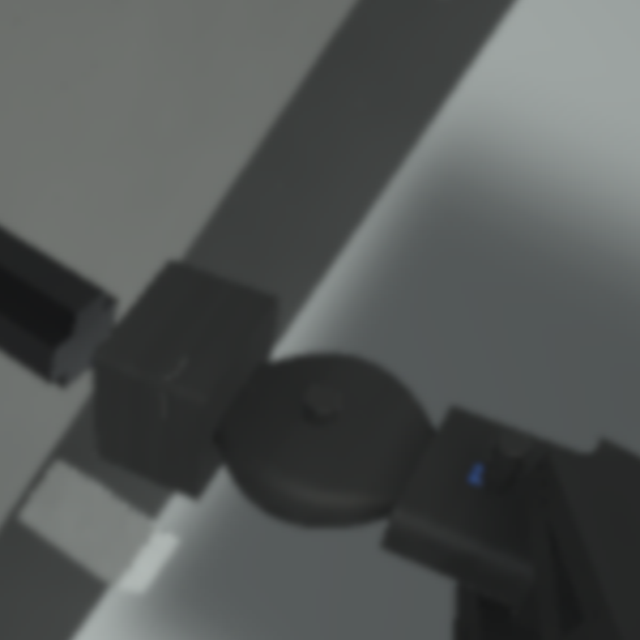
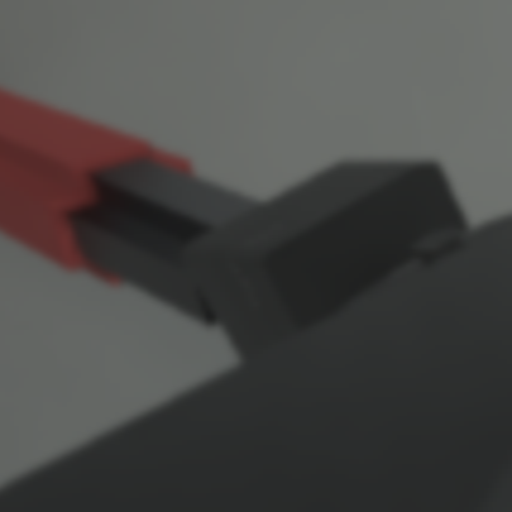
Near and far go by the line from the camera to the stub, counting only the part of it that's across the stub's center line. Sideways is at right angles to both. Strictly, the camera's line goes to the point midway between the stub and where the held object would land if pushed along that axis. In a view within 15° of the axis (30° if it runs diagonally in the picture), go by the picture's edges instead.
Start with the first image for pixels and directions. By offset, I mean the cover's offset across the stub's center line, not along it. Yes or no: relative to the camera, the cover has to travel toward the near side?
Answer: Yes
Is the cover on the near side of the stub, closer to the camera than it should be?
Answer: No
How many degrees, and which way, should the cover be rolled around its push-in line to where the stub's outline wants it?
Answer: 8° clockwise.
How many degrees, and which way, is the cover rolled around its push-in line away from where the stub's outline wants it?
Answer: 8° counterclockwise.
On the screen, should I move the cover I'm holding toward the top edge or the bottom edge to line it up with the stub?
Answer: bottom
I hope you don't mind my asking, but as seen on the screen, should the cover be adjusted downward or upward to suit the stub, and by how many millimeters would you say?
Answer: Downward, 1.0 mm
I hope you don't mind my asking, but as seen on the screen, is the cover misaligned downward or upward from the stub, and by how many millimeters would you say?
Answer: Upward, 1.0 mm
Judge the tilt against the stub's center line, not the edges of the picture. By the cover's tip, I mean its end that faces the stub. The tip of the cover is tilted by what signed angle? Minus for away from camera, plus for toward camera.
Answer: -2°
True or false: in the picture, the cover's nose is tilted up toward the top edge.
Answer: False
